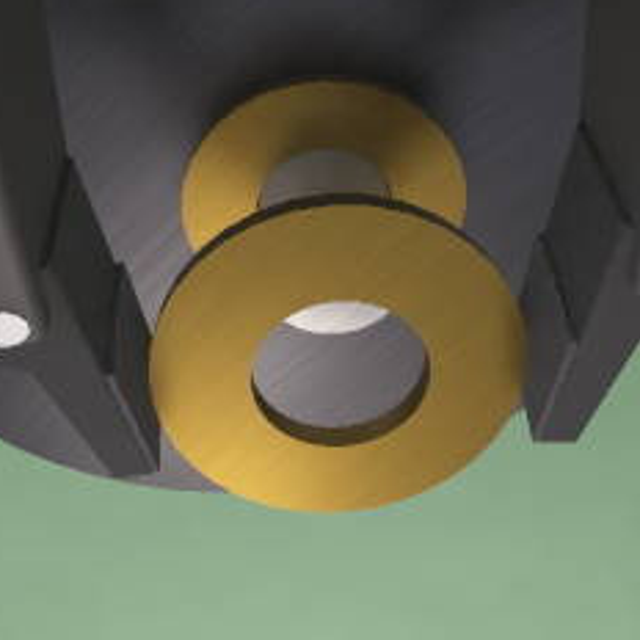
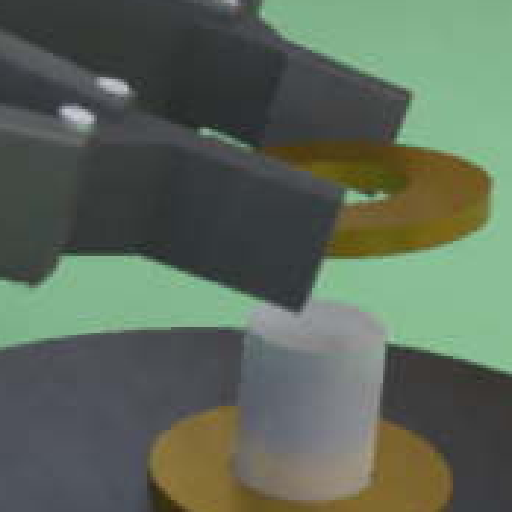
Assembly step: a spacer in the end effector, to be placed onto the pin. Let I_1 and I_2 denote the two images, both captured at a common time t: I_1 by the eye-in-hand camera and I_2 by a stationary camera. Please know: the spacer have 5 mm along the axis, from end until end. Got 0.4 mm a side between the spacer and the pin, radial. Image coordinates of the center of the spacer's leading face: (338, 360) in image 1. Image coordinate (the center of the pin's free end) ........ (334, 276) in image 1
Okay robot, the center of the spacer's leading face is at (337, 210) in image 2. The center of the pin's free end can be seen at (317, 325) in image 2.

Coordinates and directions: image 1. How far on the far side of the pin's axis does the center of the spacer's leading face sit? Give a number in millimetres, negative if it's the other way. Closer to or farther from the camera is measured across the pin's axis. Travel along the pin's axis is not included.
1.2

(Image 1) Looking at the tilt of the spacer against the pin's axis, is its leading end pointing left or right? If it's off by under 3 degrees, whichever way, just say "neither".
neither

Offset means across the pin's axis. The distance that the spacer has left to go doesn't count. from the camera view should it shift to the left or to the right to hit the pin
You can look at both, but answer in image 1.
to the right

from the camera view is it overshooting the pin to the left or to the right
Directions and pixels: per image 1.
to the left

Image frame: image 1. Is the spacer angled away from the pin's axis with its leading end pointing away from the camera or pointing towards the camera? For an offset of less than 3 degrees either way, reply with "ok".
away

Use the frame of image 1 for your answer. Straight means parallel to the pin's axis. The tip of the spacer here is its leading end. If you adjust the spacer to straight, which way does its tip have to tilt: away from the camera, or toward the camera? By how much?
Toward the camera, 6 degrees
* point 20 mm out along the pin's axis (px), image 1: (344, 356)
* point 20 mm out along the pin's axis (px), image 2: (330, 201)
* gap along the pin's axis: 19.0 mm
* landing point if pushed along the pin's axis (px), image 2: (324, 328)
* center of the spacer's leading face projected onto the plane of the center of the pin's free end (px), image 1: (329, 283)

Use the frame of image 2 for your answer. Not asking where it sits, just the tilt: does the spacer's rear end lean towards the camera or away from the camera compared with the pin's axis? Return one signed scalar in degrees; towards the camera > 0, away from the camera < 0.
-2

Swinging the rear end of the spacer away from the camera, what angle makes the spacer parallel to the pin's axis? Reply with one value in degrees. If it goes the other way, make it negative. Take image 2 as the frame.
-2
